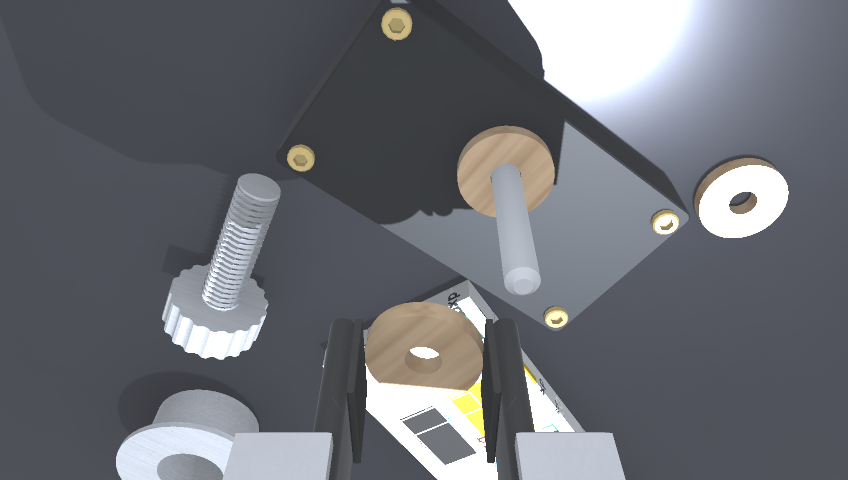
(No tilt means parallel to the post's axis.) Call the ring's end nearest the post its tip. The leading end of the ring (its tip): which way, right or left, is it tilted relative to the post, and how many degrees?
Right, 5°

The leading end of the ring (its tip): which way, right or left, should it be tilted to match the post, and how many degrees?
Left, 5°

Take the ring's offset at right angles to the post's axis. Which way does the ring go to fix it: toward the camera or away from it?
Toward the camera, 13.3 mm.

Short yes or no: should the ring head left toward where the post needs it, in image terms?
No
